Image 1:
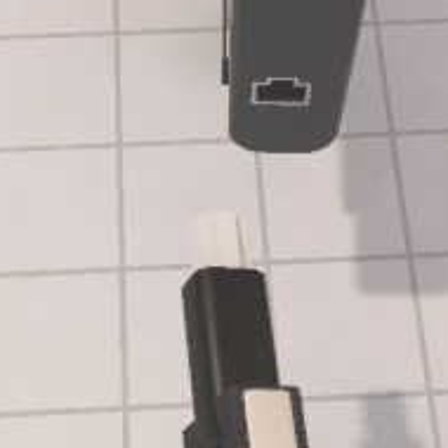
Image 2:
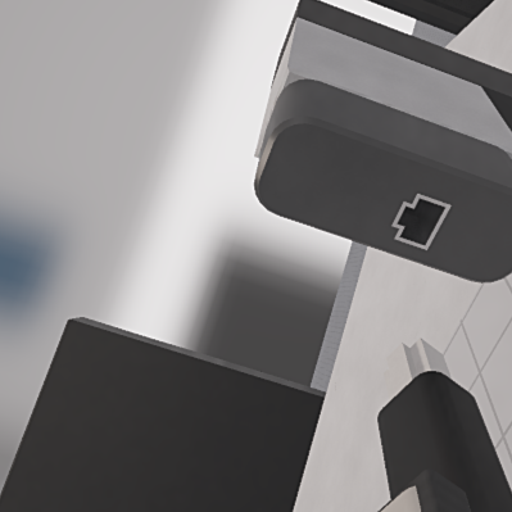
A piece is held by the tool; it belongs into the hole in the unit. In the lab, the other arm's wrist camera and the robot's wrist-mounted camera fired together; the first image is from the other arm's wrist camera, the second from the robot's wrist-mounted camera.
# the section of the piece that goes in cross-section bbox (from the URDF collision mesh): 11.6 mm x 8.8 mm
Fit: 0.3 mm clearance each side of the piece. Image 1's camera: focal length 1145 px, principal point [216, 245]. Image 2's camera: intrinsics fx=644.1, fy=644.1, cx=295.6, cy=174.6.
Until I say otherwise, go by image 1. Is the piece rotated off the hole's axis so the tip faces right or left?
left
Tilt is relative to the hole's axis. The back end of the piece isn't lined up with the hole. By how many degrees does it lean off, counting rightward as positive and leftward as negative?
+6.9°
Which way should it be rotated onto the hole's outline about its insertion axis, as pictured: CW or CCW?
CCW
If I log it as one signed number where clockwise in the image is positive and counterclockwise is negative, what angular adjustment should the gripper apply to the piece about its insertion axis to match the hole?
-19.3°
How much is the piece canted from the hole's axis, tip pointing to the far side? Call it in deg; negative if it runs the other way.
-0.5
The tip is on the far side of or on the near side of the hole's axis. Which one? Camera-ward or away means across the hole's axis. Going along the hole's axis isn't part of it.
near side
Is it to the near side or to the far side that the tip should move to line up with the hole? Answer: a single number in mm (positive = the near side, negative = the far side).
-1
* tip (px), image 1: [215, 221]
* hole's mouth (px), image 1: [281, 93]
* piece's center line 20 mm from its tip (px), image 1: [225, 300]
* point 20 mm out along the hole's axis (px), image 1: [281, 164]
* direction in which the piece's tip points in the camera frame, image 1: [-0.11, -0.89, 0.43]
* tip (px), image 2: [413, 363]
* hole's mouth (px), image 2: [422, 222]
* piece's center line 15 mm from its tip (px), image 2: [426, 410]
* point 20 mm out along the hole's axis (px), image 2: [433, 266]
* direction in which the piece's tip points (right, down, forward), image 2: [0.00, -0.34, 0.94]
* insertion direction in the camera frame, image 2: [0.05, -0.44, 0.90]
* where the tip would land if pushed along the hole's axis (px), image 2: [397, 269]
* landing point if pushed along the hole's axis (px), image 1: [217, 92]
